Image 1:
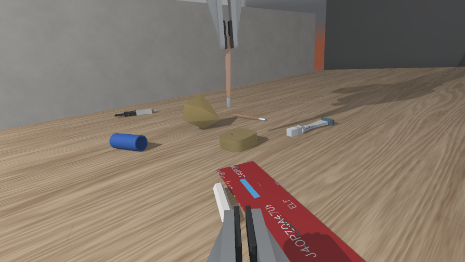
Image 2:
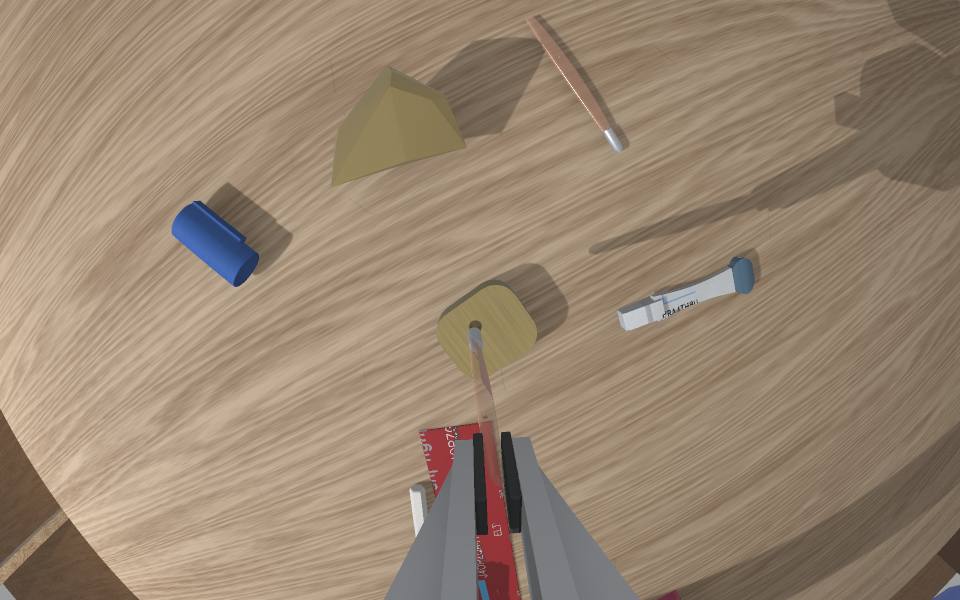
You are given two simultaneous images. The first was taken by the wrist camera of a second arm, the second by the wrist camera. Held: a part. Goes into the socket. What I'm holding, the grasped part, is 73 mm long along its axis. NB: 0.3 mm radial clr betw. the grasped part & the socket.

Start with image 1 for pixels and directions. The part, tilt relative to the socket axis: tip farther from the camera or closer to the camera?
Farther
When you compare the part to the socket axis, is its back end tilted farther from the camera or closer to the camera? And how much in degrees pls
8.6° closer
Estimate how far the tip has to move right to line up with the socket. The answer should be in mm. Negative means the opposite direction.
2.2
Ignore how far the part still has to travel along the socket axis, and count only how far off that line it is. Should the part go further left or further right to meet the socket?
right
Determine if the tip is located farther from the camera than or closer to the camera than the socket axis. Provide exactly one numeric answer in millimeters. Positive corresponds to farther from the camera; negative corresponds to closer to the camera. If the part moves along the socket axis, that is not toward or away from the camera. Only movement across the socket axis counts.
6.5
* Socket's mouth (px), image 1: x=233, y=133
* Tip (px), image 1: x=228, y=107
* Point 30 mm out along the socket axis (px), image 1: x=230, y=107
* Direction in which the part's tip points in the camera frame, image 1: [-0.01, 0.89, 0.46]
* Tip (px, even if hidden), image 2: x=473, y=331
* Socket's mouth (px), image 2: x=475, y=326
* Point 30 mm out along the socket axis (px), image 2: x=476, y=349
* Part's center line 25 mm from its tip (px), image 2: x=479, y=366
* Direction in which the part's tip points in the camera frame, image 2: [-0.08, -0.37, 0.93]
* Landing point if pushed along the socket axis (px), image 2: x=472, y=311
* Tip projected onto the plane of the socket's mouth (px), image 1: x=231, y=132
